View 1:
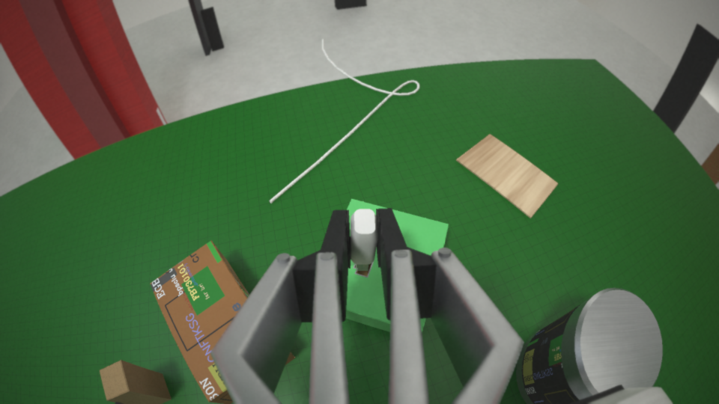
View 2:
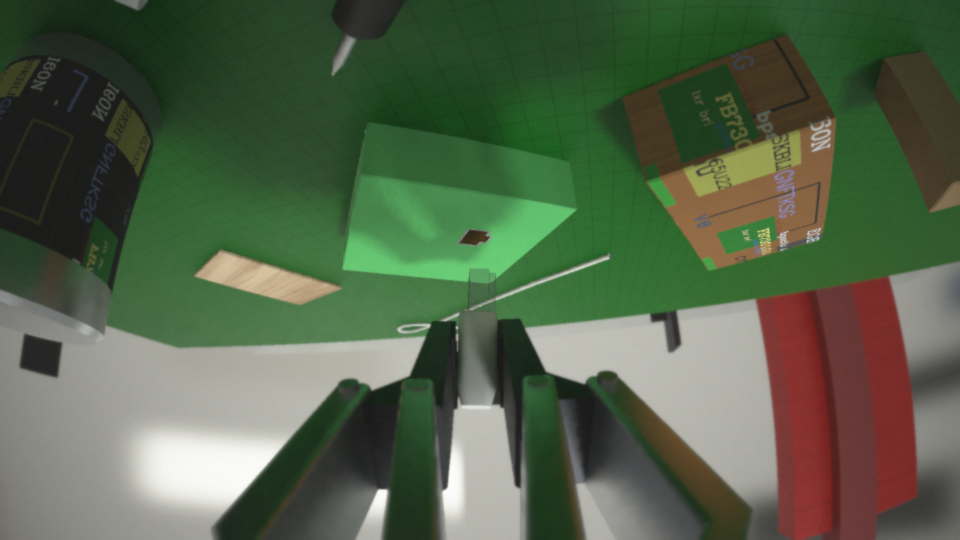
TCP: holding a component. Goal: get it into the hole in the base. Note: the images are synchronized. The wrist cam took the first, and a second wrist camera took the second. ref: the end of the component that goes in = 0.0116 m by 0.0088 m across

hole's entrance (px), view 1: (364, 266)
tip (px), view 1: (361, 261)
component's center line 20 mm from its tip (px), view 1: (362, 245)
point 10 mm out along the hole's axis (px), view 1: (364, 259)
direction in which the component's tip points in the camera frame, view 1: [-0.03, 0.56, 0.83]
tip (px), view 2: (479, 274)
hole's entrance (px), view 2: (473, 237)
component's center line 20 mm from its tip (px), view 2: (477, 332)
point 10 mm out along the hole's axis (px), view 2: (474, 263)
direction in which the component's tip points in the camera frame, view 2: [0.02, -0.92, 0.39]
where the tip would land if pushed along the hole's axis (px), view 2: (477, 232)
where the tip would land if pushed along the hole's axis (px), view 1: (362, 272)
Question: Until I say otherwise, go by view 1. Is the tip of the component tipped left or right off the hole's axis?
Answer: left
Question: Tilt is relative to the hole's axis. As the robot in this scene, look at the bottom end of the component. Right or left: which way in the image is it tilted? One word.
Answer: left
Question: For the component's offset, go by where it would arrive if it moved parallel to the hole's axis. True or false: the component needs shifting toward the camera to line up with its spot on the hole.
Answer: False
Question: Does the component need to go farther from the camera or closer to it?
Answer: Farther from the camera, by 4.3 mm.
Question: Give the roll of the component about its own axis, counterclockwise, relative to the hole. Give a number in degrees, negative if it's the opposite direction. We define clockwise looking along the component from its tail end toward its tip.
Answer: 21
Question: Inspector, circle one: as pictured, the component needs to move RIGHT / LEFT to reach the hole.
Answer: Right
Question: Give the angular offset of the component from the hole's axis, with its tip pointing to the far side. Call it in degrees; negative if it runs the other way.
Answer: 2
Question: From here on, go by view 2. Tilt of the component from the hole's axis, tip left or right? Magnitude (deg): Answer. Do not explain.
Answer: 3 degrees right
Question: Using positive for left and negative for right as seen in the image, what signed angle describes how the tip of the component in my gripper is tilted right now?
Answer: -3°
